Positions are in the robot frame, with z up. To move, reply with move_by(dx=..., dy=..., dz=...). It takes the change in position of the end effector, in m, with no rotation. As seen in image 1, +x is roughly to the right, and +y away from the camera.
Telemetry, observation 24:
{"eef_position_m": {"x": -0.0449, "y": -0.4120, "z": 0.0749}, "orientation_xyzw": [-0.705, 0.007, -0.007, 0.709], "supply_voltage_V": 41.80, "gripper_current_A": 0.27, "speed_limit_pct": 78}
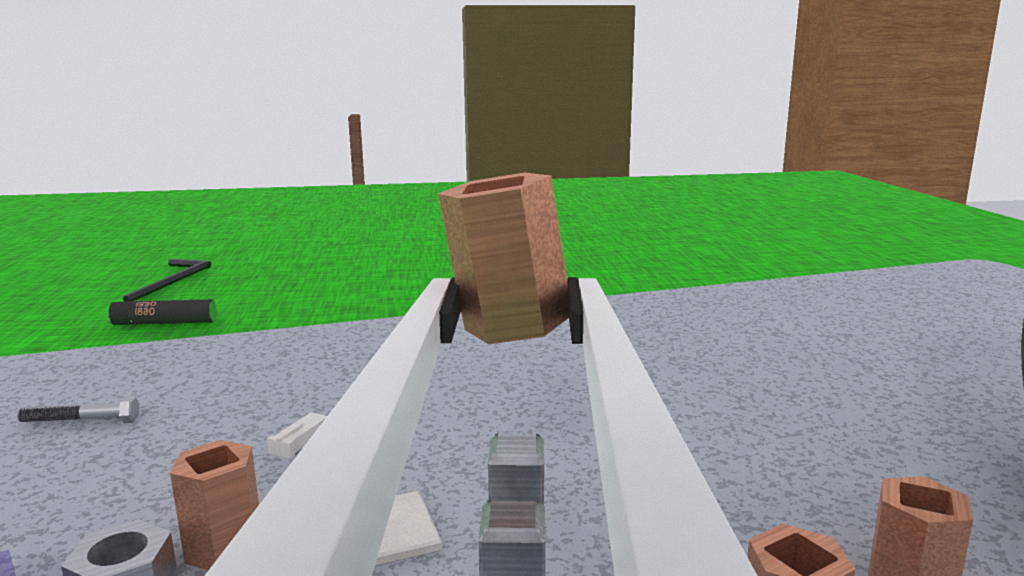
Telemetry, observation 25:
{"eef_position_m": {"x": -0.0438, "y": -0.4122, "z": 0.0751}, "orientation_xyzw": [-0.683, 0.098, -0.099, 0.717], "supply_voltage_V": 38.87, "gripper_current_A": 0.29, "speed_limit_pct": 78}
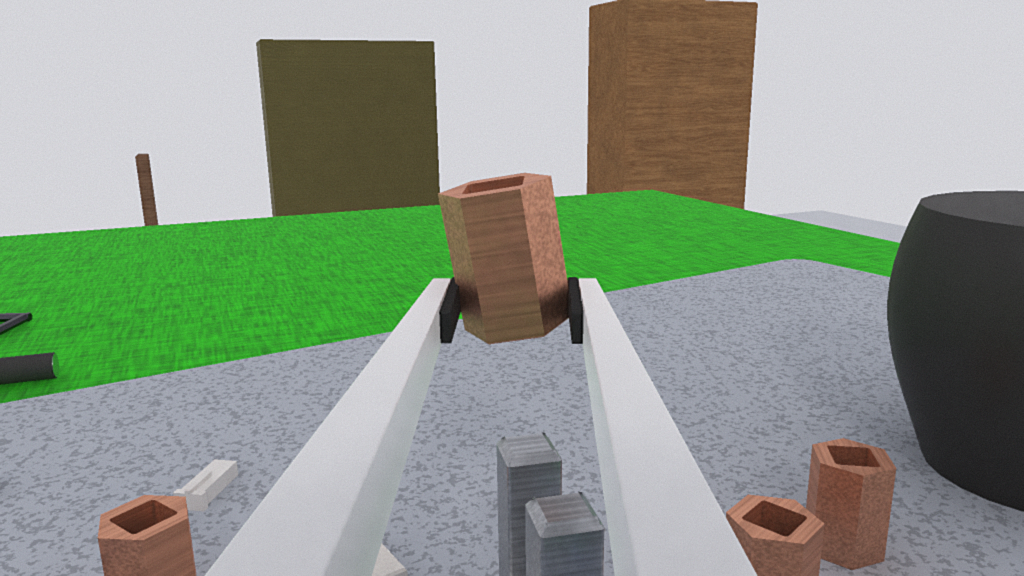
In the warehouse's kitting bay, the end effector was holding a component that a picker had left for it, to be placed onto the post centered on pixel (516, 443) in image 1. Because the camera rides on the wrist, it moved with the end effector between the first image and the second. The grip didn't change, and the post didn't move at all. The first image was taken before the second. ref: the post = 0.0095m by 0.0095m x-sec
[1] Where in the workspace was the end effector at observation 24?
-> {"x": -0.0449, "y": -0.4120, "z": 0.0749}
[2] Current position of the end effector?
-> {"x": -0.0438, "y": -0.4122, "z": 0.0751}
